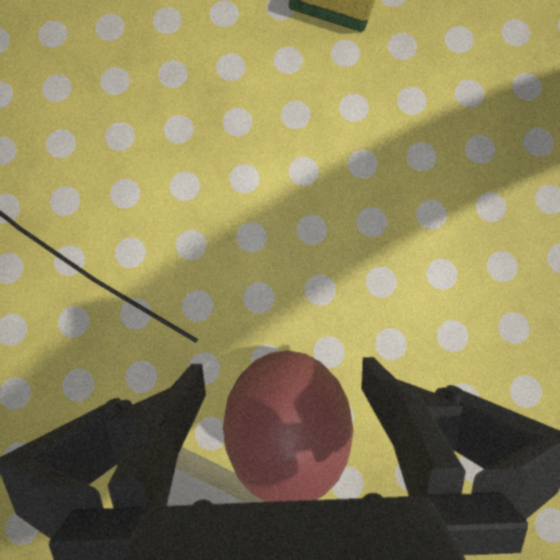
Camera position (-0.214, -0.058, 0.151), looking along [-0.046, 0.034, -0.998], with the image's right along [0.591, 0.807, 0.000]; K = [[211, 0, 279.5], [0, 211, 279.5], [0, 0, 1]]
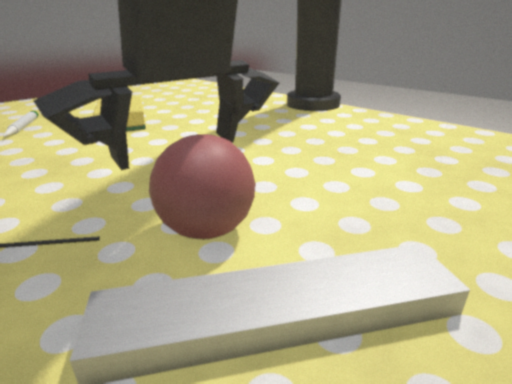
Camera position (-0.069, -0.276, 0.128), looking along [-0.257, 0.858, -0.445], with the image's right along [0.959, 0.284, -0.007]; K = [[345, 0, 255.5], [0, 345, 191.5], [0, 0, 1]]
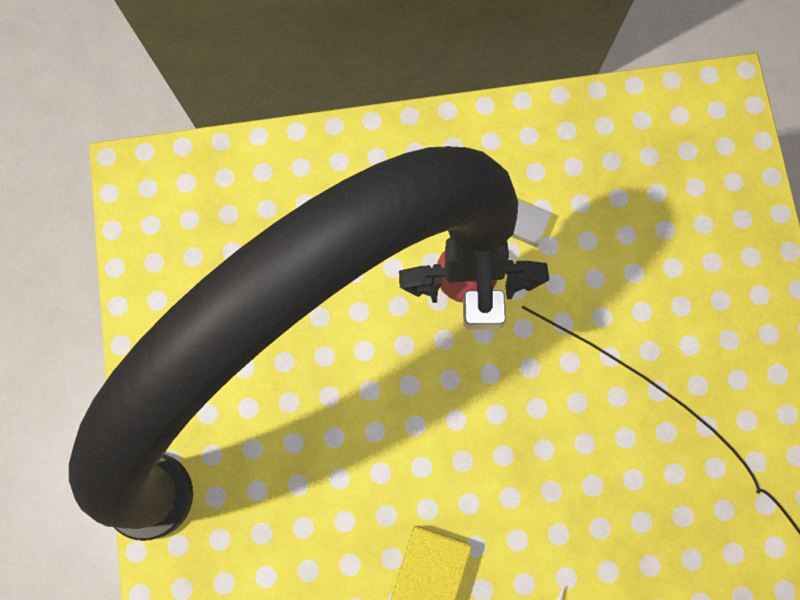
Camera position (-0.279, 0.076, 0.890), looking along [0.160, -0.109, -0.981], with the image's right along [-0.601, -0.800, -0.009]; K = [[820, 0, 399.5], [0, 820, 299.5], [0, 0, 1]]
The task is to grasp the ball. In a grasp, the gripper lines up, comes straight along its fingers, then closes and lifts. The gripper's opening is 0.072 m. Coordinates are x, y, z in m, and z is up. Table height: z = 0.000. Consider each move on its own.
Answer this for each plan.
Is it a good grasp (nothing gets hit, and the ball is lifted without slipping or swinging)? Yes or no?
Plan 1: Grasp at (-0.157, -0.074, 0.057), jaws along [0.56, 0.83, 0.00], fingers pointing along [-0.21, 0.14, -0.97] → No
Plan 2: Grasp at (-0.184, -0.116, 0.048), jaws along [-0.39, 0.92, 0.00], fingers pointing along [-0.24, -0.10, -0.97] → No
